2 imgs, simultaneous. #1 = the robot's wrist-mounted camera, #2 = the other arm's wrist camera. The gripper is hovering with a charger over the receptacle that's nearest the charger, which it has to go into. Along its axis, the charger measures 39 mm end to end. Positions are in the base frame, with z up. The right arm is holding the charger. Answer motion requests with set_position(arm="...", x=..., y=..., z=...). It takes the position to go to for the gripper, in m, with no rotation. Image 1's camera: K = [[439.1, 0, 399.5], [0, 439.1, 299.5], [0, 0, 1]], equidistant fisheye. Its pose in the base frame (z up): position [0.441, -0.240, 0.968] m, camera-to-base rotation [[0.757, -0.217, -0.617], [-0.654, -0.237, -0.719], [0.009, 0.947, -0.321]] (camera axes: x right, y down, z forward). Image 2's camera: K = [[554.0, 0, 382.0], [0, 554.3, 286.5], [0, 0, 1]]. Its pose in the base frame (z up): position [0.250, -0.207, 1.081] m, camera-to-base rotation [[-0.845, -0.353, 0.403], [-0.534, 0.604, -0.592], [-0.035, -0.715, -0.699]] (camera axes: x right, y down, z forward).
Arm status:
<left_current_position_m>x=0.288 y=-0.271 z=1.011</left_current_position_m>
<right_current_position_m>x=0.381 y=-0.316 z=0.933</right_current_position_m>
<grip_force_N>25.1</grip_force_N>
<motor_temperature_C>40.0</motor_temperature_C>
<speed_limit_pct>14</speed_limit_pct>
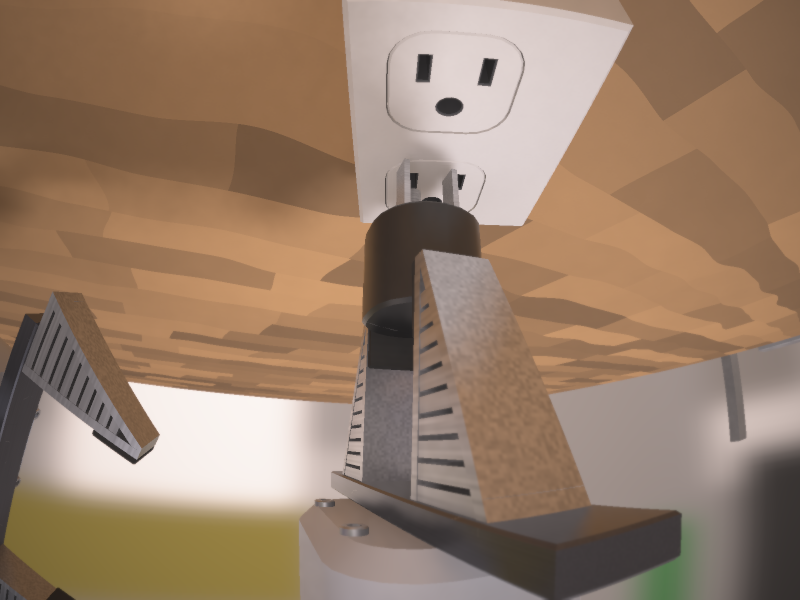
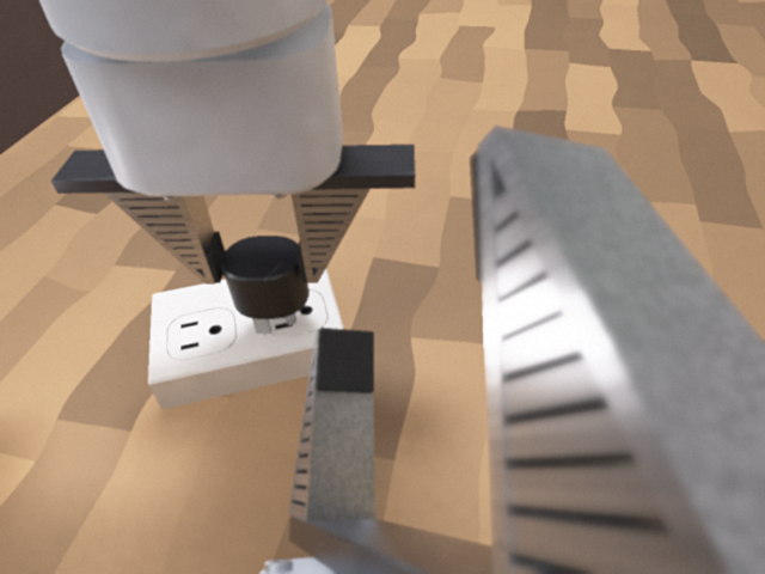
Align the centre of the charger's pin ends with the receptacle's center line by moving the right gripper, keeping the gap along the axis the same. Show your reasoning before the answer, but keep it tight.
Now at x=0.381 y=-0.316 z=0.933
Move by x=-0.002 y=-0.008 z=0.000
x: 0.381 - 0.002 = 0.379
y: -0.316 - 0.008 = -0.324
z: 0.933 + 0.000 = 0.933
Answer: set_position(arm="right", x=0.379, y=-0.324, z=0.933)
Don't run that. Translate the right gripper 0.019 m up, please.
set_position(arm="right", x=0.381, y=-0.316, z=0.952)
